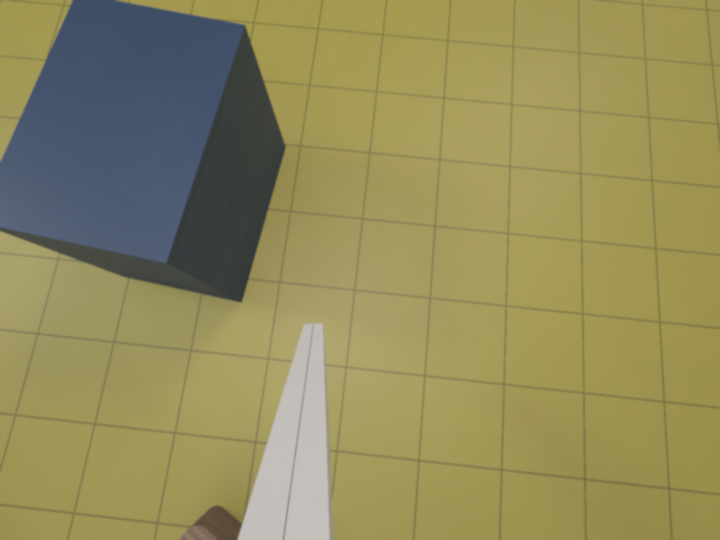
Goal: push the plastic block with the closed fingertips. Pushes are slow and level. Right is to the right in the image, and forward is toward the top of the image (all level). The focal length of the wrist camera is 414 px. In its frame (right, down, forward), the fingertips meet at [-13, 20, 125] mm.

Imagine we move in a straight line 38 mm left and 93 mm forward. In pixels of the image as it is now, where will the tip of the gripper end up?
[211, 66]

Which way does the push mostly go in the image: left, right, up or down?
up

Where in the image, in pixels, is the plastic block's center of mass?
[172, 173]

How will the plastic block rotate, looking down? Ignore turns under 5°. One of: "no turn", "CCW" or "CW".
CCW

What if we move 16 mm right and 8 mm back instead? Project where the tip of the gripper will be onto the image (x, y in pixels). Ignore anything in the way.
[367, 362]

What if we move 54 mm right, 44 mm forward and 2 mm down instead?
[481, 201]

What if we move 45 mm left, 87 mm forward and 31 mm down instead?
[220, 130]

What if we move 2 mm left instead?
[309, 335]
